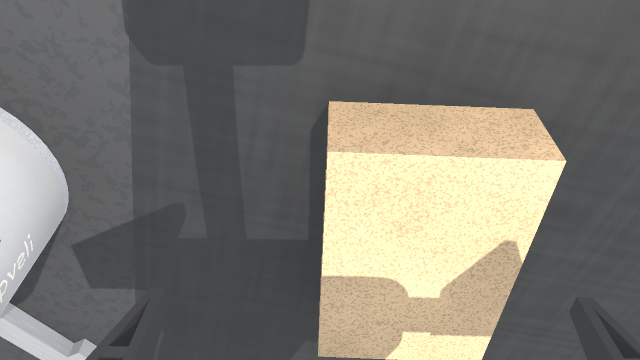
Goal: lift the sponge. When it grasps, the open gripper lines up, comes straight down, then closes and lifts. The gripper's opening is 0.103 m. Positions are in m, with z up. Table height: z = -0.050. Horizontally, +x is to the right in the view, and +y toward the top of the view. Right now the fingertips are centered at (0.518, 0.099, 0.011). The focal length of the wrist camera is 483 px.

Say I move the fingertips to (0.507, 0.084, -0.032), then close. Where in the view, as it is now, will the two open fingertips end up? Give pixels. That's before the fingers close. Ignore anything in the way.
(177, 221) and (479, 227)

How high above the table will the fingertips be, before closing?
0.018 m

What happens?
A finger hits the sponge on the way in.

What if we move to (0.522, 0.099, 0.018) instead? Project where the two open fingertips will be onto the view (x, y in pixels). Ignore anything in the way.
(175, 319) and (602, 329)

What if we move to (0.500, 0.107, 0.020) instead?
(70, 301) and (520, 310)
